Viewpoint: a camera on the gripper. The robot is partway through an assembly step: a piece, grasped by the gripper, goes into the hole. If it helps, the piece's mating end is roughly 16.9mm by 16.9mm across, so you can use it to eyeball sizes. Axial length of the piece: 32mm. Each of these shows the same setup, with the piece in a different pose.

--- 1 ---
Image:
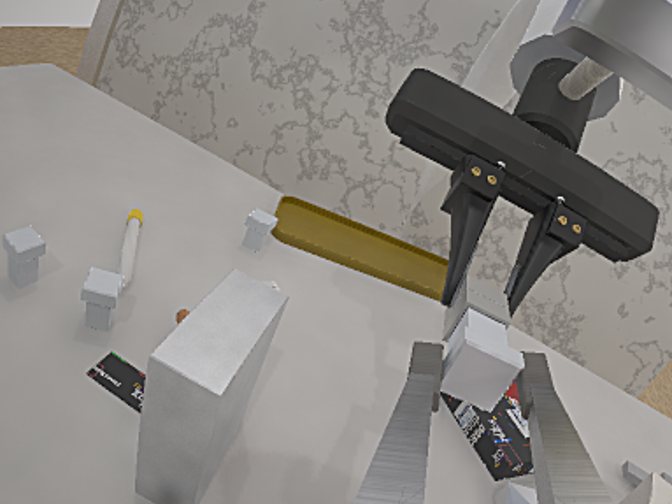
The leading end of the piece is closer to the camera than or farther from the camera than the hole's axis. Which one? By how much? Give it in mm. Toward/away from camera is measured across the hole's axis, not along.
0 mm
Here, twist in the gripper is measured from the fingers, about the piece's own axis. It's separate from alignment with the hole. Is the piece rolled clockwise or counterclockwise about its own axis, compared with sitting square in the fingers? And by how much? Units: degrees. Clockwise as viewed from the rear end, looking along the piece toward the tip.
clockwise, 22 degrees
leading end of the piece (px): (476, 332)

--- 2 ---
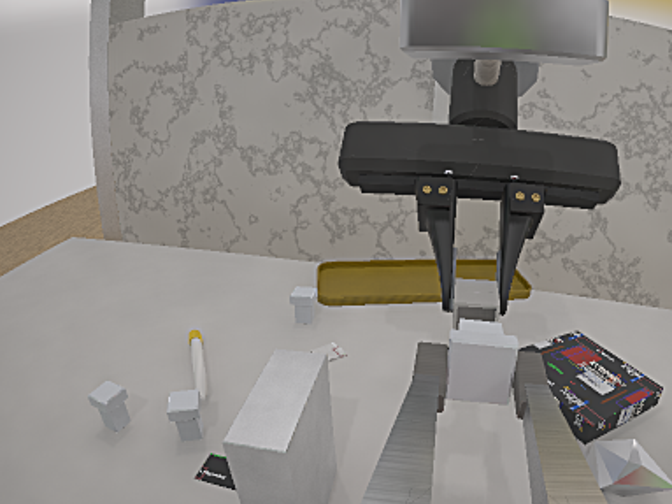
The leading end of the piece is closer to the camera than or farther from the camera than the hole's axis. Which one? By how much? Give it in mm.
closer, 4 mm
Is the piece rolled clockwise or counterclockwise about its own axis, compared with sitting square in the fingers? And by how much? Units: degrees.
0 degrees
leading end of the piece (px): (478, 339)

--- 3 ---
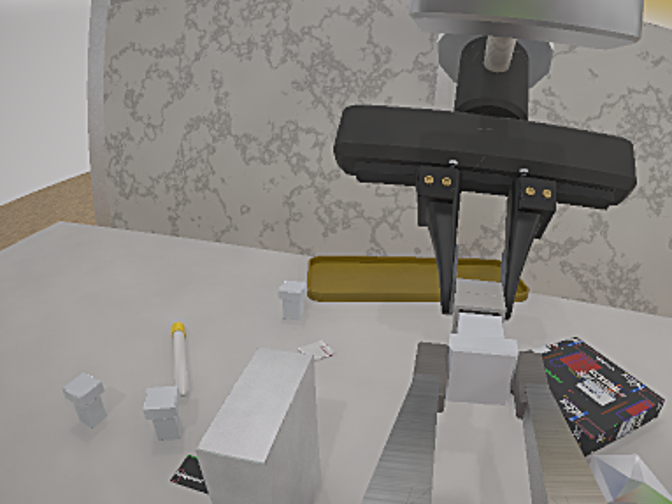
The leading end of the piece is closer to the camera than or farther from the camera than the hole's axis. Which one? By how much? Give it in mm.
0 mm
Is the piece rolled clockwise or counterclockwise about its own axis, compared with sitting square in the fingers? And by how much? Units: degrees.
0 degrees
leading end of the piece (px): (477, 332)

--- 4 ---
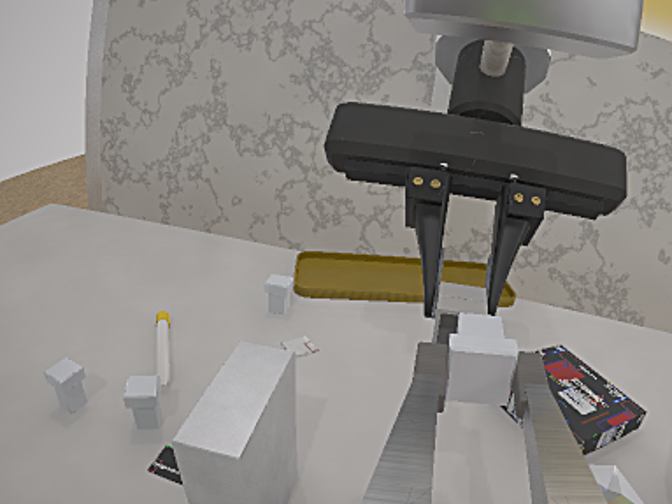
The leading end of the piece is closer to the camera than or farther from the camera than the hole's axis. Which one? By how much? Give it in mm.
closer, 1 mm
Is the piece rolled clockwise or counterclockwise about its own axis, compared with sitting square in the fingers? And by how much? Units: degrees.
0 degrees
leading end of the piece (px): (477, 332)

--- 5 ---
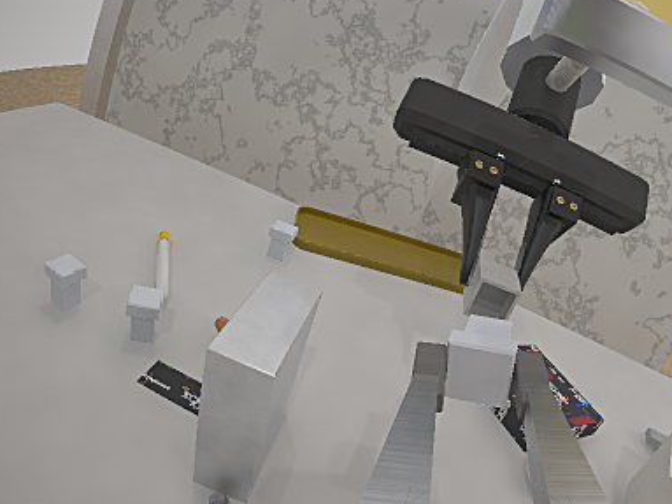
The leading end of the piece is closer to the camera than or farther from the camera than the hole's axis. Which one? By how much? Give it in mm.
0 mm
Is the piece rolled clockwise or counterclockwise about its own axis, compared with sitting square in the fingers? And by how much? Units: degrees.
0 degrees
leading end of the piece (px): (489, 336)

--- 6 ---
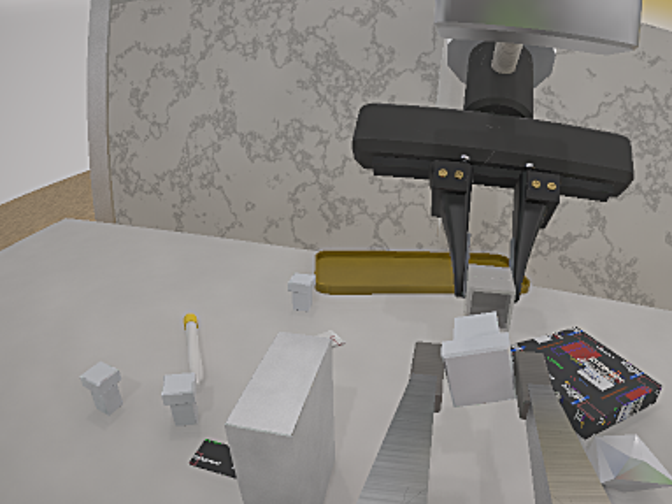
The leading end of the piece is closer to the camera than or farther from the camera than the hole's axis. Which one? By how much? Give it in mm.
closer, 1 mm
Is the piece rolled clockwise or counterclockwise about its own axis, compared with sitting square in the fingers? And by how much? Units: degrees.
counterclockwise, 16 degrees
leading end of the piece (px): (478, 332)

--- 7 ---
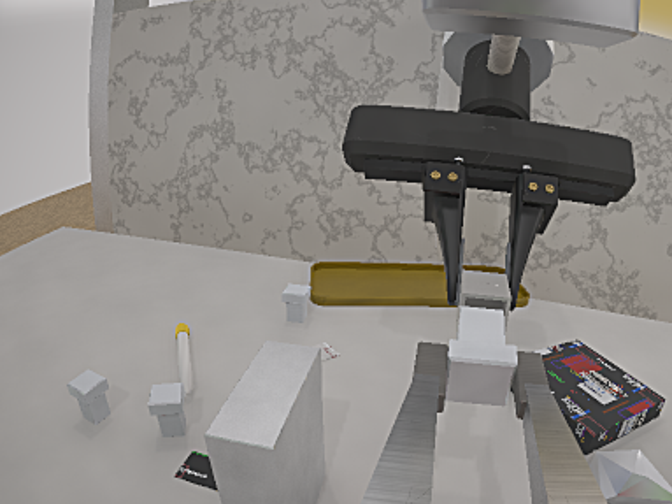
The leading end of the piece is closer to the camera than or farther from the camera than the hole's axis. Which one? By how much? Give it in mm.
closer, 2 mm
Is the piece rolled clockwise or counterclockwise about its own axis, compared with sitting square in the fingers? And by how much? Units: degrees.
0 degrees
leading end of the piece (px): (479, 323)

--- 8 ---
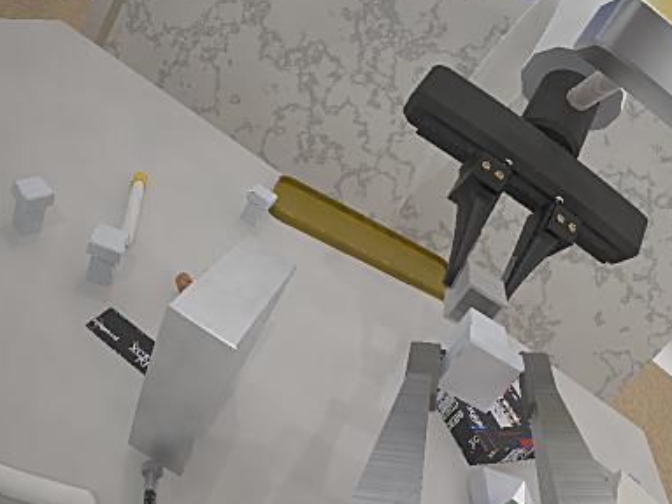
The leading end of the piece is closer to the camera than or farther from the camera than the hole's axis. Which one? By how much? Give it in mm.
0 mm
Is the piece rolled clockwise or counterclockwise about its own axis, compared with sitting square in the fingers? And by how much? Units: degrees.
clockwise, 28 degrees
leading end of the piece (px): (476, 332)
